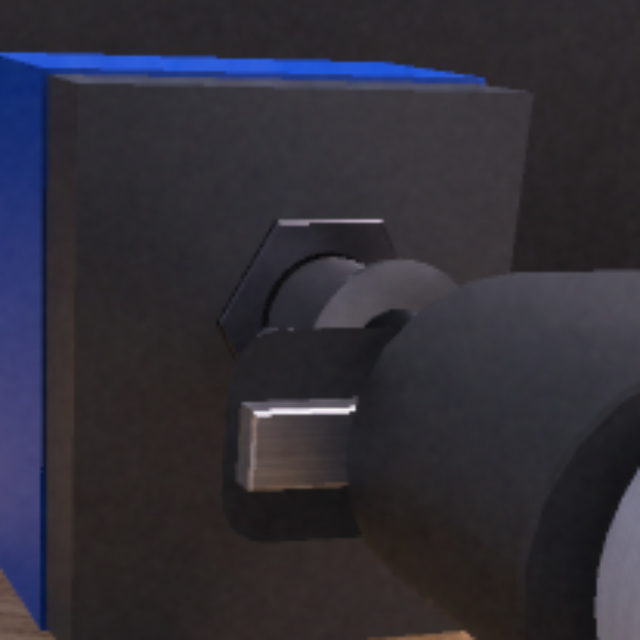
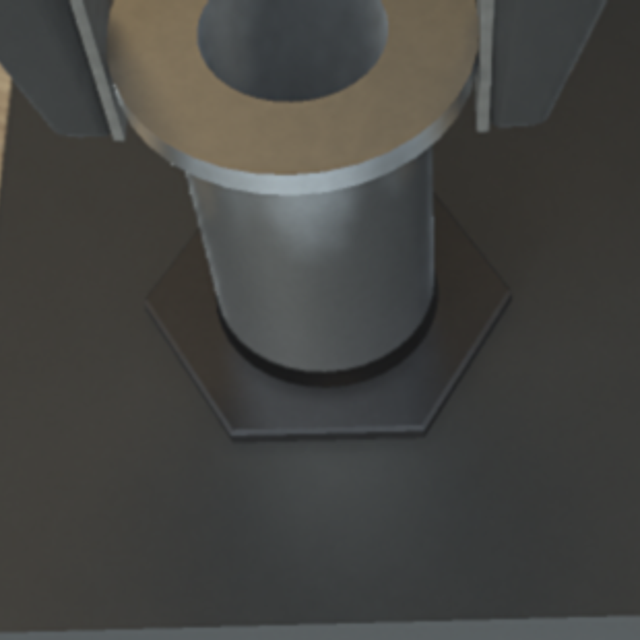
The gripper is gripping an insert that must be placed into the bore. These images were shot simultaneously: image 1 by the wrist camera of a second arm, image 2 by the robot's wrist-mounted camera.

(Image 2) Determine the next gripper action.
It's lined up and straight, so push it straight in.

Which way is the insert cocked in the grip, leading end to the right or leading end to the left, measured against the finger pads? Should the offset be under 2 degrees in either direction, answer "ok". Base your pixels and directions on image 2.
ok
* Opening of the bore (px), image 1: x=323, y=321
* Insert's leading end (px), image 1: x=327, y=323
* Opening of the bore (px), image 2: x=327, y=294
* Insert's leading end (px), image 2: x=325, y=280
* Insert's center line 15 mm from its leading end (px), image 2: x=310, y=169
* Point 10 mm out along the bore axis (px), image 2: x=318, y=225
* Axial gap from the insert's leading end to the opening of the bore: 2.0 mm
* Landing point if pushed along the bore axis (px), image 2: x=327, y=294
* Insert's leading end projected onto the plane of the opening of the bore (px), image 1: x=323, y=321
